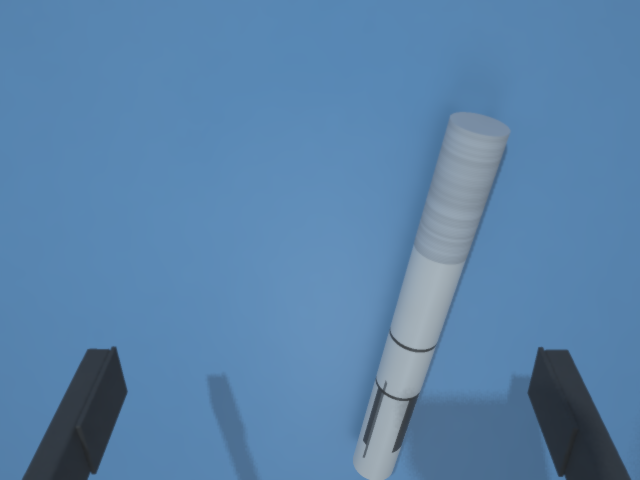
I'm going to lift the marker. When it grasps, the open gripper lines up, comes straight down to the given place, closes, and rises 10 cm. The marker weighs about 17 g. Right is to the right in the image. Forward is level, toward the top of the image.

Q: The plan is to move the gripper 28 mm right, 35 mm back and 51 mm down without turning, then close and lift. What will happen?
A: It's held firmly, and lifts cleanly.

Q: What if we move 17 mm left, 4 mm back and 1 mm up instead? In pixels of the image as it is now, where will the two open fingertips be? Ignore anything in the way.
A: (54, 381) and (458, 382)
